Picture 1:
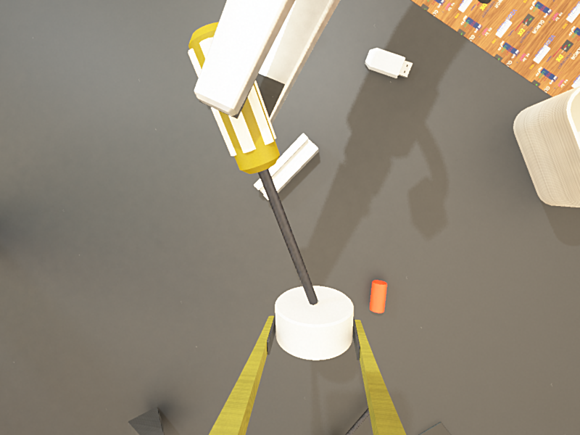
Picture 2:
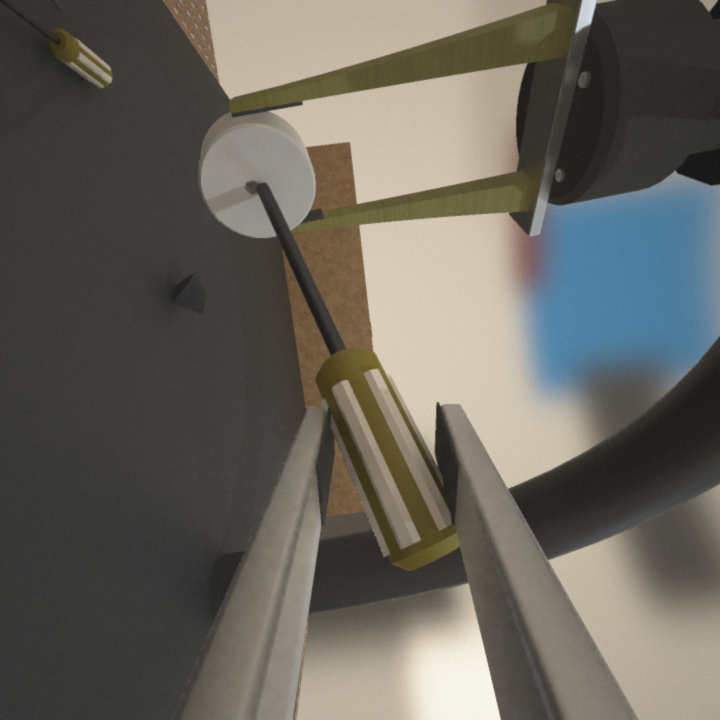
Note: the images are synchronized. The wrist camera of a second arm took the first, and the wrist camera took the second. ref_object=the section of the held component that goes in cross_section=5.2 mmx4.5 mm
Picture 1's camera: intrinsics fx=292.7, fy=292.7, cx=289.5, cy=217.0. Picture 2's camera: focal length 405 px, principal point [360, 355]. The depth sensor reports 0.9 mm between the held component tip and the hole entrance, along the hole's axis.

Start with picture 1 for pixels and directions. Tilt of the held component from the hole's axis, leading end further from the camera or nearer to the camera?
further
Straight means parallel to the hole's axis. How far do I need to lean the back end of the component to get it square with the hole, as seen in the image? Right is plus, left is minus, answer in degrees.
18°
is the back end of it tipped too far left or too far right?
left
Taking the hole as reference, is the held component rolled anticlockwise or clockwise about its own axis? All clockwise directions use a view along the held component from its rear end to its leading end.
clockwise
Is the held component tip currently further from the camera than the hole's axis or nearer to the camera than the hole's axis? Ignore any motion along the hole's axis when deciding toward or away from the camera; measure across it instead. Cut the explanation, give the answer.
nearer
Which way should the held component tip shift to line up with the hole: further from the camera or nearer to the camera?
further
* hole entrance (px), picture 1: [314, 300]
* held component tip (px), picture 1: [313, 302]
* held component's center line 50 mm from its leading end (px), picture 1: [283, 222]
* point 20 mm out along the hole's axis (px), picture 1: [314, 266]
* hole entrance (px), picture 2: [252, 188]
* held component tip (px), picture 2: [262, 187]
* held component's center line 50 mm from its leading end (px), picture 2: [309, 288]
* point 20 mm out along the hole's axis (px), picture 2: [254, 213]
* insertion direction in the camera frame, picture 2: [-0.22, -0.70, 0.68]
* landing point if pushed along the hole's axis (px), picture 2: [262, 186]
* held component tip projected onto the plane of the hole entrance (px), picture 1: [313, 303]
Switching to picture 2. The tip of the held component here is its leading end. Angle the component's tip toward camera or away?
away
